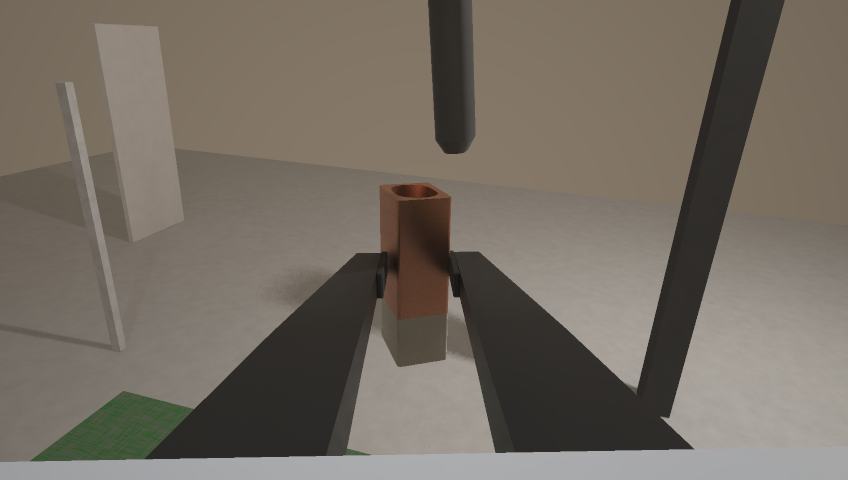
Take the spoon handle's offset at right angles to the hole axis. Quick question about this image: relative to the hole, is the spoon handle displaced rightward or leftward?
It's displaced rightward.
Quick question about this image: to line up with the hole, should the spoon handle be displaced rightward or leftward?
It should be displaced leftward.
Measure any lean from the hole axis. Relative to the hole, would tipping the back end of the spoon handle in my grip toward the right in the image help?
Yes
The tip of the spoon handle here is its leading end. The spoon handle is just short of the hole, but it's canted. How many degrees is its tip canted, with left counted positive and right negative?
-4°
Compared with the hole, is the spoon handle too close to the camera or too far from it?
Too far
